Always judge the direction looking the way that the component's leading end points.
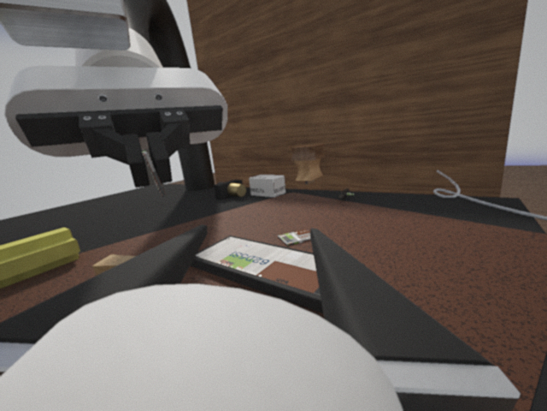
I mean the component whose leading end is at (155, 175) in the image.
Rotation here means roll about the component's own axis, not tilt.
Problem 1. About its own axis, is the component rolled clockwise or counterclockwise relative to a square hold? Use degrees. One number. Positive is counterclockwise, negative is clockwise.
-11
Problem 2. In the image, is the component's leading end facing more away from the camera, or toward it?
toward
